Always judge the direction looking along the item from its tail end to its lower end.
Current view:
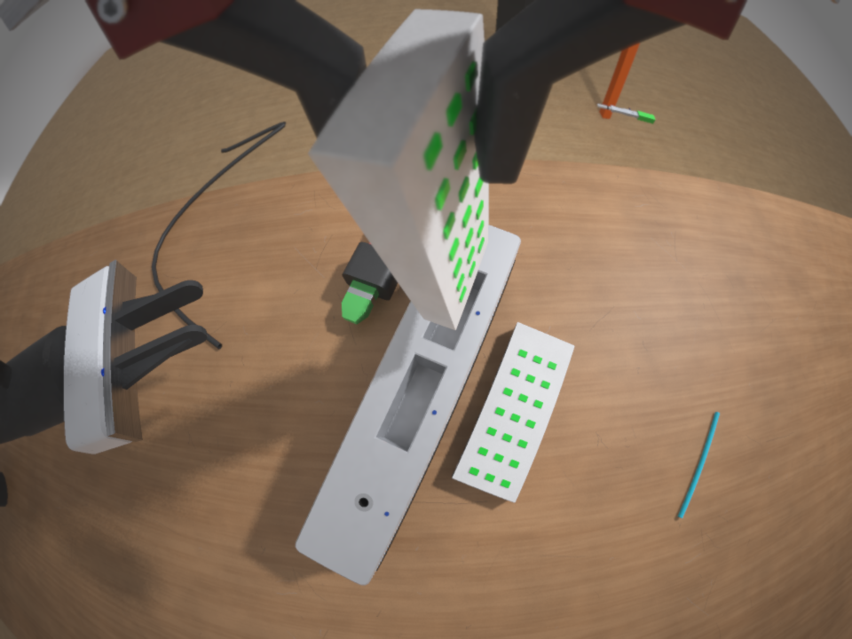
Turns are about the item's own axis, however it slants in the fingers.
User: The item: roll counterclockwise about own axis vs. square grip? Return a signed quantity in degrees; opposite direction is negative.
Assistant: -22

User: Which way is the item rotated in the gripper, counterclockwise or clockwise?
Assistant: Clockwise

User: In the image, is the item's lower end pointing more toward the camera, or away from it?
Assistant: Away
